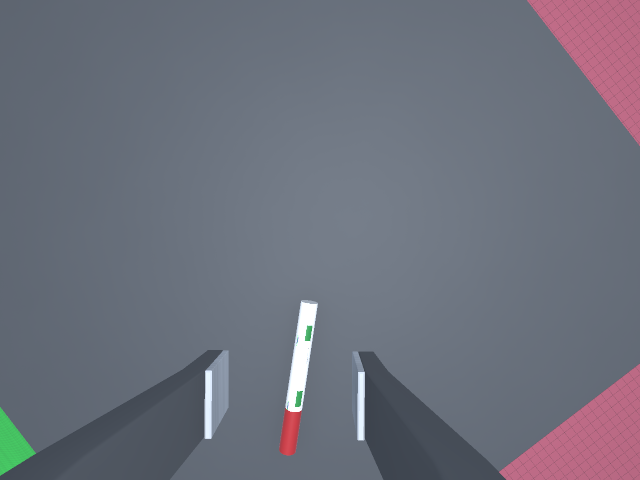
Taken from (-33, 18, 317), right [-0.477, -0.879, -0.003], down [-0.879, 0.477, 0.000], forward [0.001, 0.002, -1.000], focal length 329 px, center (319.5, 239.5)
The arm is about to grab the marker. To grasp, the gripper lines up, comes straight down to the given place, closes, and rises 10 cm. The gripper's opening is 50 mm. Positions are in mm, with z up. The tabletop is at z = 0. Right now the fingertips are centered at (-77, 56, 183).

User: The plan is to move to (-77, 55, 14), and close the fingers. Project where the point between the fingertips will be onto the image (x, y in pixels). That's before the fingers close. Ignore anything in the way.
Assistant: (308, 301)

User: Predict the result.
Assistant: It slips out of the fingers as they lift.
